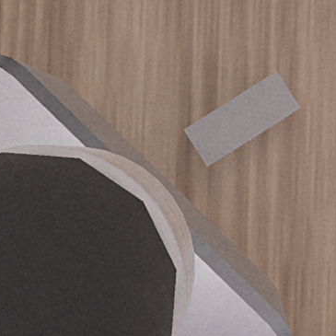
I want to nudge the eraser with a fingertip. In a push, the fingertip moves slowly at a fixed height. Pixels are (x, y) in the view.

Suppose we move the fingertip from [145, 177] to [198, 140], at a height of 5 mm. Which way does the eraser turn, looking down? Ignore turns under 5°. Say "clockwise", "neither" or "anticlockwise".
neither
